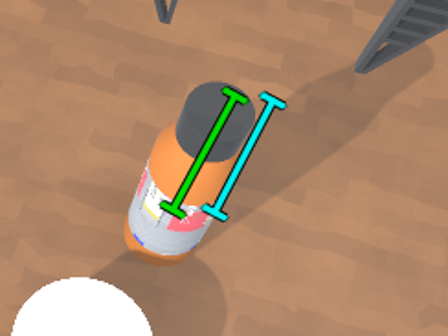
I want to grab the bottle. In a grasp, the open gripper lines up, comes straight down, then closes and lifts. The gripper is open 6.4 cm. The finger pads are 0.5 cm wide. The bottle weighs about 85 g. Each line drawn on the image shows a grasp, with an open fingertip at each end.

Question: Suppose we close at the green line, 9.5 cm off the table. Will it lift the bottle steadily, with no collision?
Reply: Yes.
